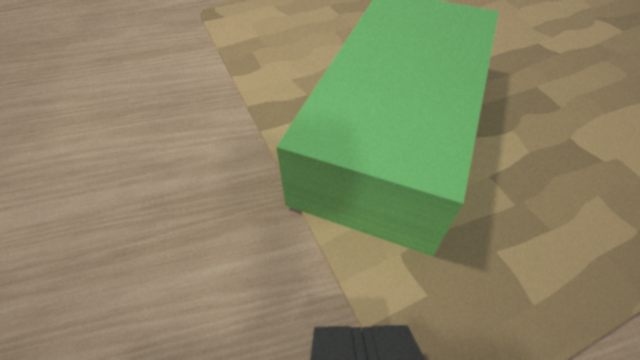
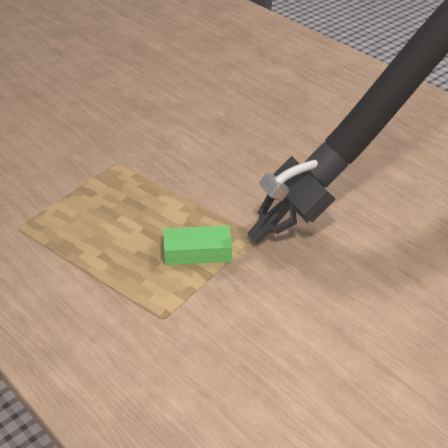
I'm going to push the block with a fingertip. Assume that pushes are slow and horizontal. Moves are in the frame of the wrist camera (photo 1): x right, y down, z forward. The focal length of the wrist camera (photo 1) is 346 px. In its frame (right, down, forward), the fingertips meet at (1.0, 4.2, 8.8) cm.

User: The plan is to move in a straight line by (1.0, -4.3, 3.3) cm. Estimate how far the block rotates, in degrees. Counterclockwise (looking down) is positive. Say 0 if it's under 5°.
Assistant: 0
